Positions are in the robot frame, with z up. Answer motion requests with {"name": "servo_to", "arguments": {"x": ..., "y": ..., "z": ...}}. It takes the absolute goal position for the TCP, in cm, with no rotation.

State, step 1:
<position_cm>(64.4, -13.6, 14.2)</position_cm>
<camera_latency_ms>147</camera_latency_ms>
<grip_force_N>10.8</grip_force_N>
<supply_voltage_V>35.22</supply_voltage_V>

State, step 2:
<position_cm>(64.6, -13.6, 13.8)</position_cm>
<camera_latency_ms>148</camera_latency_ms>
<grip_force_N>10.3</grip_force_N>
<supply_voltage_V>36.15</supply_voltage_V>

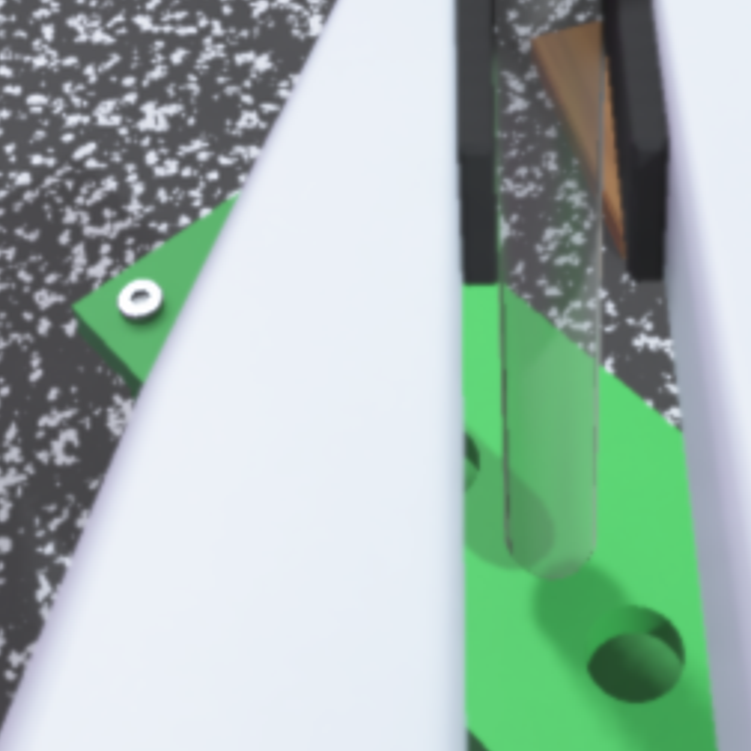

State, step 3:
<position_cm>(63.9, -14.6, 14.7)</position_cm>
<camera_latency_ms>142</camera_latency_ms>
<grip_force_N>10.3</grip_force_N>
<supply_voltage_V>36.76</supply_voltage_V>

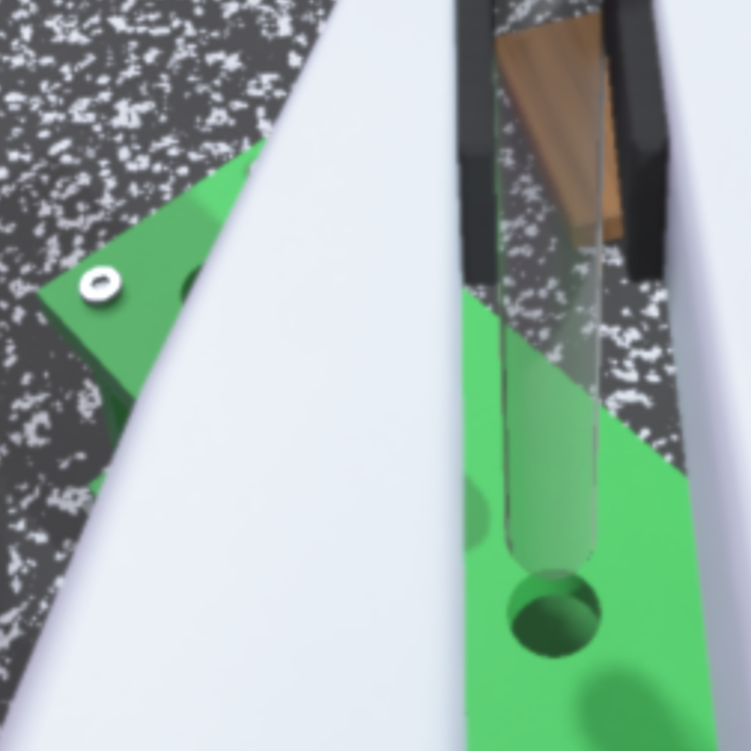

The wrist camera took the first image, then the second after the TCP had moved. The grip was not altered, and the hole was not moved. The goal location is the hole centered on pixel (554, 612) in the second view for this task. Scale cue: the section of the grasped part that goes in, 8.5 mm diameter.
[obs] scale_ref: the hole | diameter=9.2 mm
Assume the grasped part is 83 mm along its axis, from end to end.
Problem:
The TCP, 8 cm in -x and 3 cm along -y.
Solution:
{"name": "servo_to", "arguments": {"x": 55.9, "y": -17.6, "z": 14.7}}

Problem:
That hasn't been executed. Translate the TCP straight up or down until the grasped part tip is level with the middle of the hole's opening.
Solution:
{"name": "servo_to", "arguments": {"x": 63.9, "y": -14.6, "z": 13.4}}

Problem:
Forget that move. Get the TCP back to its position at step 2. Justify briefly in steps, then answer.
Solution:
Now at (63.9, -14.6, 14.7)
Move by (0.7, 1.0, -0.9)
x: 63.9 + 0.7 = 64.6
y: -14.6 + 1.0 = -13.6
z: 14.7 - 0.9 = 13.8
Answer: {"name": "servo_to", "arguments": {"x": 64.6, "y": -13.6, "z": 13.8}}
